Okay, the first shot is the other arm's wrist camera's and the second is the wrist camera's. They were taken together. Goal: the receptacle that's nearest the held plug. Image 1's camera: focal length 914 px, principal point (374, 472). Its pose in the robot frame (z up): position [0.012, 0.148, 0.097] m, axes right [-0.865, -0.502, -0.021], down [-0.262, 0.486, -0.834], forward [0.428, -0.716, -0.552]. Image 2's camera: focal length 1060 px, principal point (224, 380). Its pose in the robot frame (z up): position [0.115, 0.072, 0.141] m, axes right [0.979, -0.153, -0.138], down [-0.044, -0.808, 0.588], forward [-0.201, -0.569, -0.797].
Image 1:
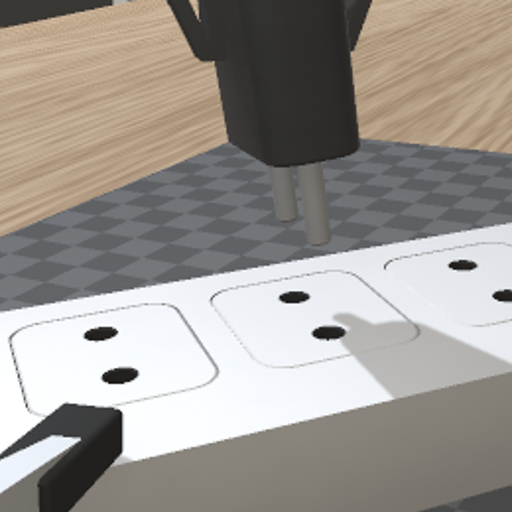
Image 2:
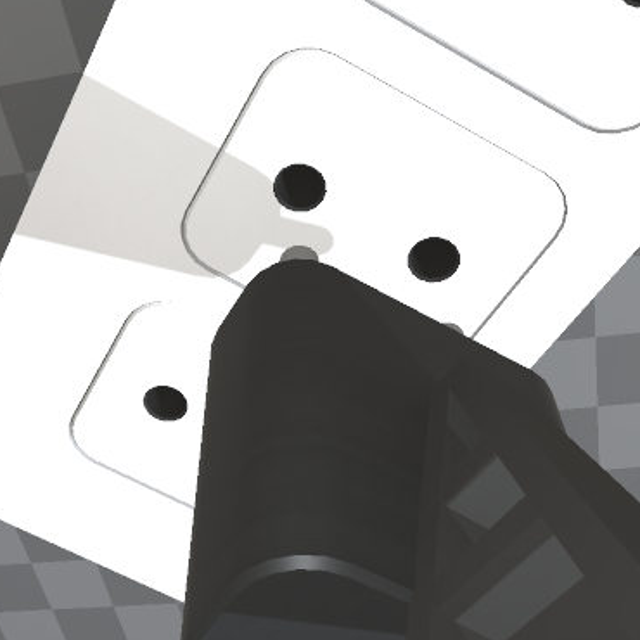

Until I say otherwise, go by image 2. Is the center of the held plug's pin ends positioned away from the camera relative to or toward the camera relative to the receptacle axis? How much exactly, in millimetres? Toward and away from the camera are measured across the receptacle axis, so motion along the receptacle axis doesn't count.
away, 0.6 mm

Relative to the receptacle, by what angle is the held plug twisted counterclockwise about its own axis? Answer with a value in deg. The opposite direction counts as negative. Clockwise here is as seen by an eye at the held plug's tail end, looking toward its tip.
-2

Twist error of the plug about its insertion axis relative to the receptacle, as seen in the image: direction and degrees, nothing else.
clockwise 2°

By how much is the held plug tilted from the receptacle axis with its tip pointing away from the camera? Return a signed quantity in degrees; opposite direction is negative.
1

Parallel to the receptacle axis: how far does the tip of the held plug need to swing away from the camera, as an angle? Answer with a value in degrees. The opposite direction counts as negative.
-1

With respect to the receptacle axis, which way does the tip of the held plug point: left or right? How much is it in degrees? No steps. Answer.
left, 5°

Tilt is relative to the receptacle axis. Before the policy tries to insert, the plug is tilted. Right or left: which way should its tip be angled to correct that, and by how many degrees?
Right, 5 degrees
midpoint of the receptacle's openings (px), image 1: (310, 314)
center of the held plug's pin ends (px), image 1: (303, 230)
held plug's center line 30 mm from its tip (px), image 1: (278, 56)
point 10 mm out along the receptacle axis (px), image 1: (307, 265)
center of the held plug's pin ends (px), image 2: (373, 299)
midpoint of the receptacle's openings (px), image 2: (367, 224)
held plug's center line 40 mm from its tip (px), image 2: (406, 560)
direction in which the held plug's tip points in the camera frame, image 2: [0.05, -0.58, 0.81]
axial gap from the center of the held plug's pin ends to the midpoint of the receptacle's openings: 16.3 mm
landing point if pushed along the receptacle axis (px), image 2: (376, 229)
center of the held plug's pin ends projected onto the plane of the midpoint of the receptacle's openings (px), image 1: (308, 311)

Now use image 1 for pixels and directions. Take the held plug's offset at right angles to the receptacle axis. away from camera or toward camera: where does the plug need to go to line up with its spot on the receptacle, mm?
toward camera, 1.2 mm

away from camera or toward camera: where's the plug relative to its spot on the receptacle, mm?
away from camera, 1.2 mm
